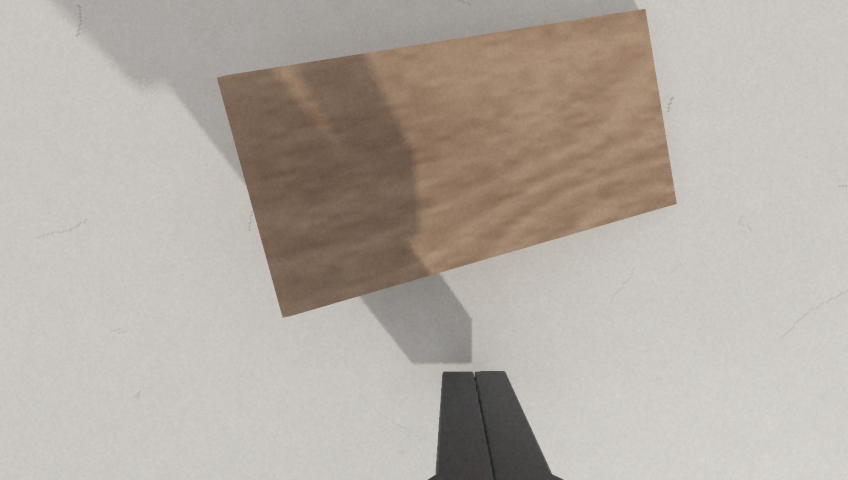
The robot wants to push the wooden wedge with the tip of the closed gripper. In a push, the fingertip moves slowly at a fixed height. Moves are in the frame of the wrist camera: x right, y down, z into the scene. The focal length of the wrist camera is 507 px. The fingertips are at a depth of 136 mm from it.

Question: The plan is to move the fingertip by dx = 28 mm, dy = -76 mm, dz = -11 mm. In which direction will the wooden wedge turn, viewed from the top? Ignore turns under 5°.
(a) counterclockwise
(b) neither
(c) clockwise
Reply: a

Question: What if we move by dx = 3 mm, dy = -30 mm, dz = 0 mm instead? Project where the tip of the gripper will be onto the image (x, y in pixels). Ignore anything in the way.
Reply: (483, 283)
